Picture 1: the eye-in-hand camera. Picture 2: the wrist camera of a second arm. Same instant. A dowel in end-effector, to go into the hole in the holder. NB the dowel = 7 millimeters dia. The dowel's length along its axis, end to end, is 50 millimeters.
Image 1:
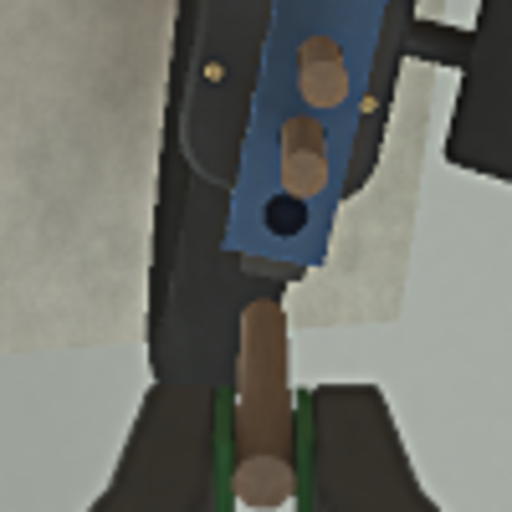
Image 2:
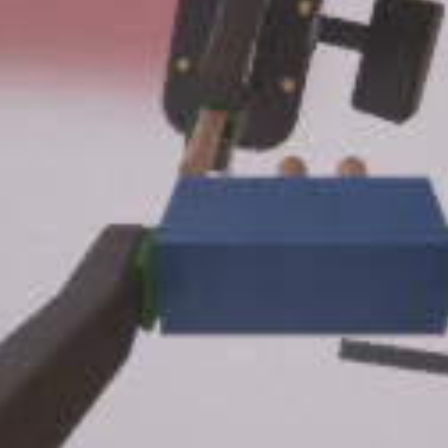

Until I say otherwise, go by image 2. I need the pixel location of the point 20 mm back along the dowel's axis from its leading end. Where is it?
[203, 143]
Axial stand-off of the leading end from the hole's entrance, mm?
27.2 mm
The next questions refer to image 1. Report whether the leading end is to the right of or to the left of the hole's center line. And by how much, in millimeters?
2.7 mm left
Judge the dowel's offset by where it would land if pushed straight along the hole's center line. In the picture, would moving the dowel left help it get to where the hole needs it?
No
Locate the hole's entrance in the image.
[285, 215]
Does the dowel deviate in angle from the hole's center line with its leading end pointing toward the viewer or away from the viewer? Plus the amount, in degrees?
0.0°
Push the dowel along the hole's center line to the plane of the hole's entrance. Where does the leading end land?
[267, 264]
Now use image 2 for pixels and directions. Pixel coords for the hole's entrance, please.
[221, 214]
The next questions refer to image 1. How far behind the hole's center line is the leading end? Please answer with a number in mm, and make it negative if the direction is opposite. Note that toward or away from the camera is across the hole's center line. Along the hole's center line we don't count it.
9.0
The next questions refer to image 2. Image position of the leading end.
[193, 172]
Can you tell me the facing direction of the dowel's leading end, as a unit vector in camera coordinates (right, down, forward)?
[0.00, 0.43, -0.91]
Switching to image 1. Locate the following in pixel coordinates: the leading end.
[264, 321]
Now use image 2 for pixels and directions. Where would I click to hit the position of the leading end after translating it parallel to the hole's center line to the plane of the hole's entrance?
[176, 220]
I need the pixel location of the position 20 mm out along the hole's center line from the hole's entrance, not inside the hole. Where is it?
[230, 178]
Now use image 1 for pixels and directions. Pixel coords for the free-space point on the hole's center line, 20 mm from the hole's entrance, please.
[284, 250]
